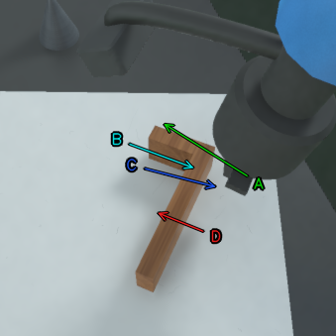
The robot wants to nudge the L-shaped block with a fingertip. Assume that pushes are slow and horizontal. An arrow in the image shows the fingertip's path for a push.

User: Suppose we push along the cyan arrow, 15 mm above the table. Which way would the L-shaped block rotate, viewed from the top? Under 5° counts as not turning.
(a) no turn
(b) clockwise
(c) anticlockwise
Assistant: b
